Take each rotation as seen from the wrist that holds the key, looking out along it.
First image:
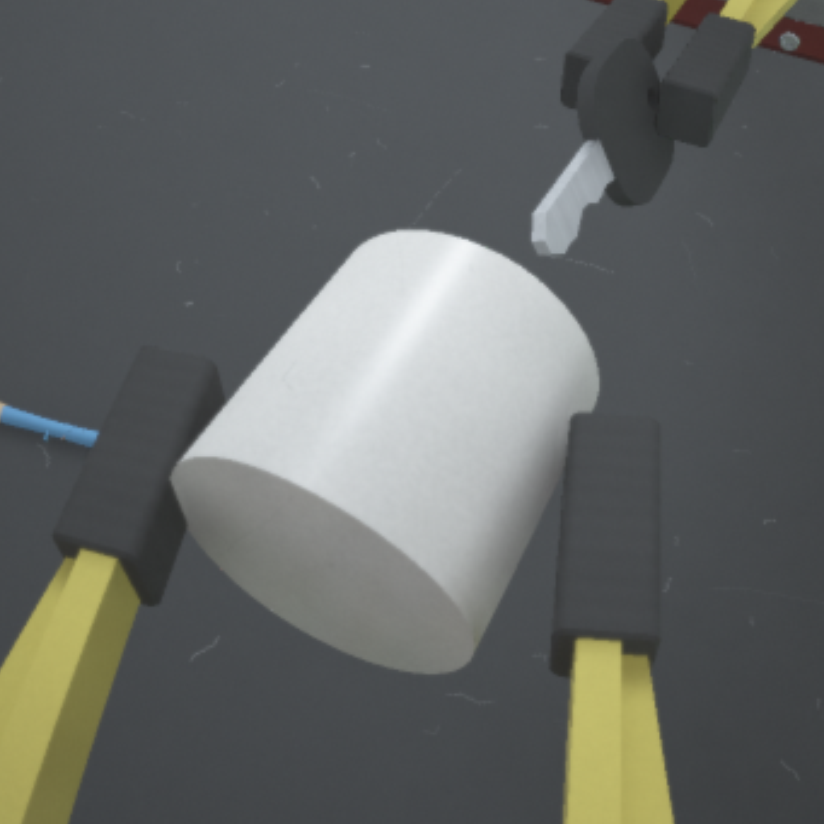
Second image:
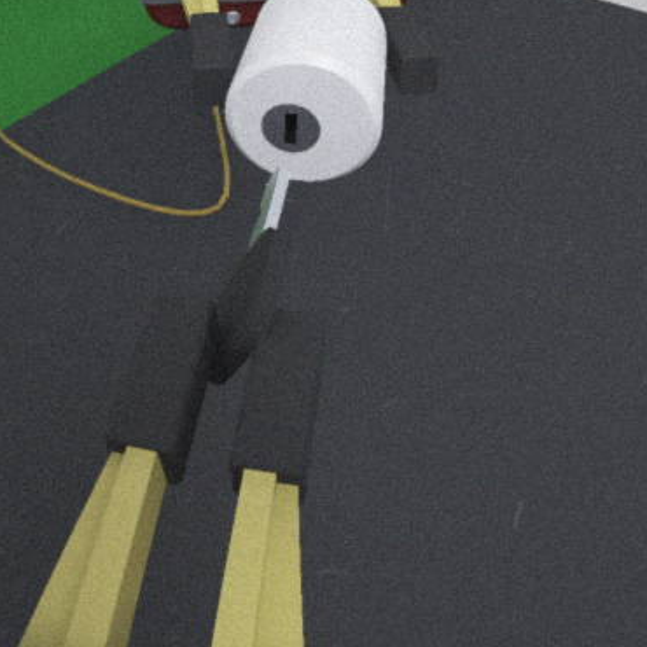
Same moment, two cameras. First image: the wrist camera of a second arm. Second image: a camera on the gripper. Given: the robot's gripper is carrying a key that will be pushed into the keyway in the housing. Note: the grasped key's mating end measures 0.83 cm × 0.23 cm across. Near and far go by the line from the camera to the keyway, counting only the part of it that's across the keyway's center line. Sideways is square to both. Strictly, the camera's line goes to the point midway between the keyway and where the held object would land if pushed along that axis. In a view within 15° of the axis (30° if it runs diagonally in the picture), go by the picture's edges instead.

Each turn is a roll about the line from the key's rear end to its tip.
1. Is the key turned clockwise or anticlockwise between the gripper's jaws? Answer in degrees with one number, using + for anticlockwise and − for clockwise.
-27

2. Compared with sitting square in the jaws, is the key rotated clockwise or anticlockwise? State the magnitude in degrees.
27° clockwise
